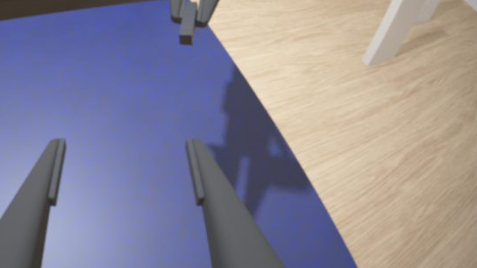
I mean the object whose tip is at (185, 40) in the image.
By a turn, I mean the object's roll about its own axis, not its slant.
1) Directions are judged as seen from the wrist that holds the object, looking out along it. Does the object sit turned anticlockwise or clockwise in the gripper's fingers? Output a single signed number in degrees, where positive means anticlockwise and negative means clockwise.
-9.8
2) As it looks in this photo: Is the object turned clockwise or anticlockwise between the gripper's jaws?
Anticlockwise
